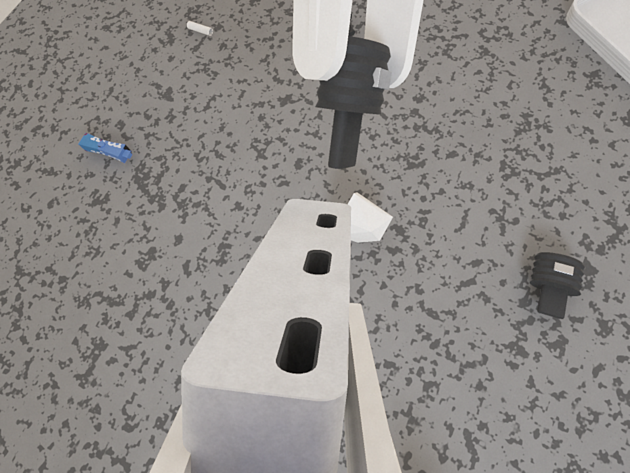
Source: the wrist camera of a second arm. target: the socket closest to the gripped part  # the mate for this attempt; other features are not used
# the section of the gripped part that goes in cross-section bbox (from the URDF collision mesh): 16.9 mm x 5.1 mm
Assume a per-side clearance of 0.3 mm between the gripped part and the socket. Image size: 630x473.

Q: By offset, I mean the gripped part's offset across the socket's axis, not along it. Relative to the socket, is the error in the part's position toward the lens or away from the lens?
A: Away from the lens
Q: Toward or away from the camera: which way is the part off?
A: Away from the camera
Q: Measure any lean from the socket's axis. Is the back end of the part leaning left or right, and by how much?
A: Right, 2°
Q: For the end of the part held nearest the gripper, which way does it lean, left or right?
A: right
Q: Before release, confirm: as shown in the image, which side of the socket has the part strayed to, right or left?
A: Right
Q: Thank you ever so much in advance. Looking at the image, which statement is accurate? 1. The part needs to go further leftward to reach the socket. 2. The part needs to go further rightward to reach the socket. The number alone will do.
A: 1
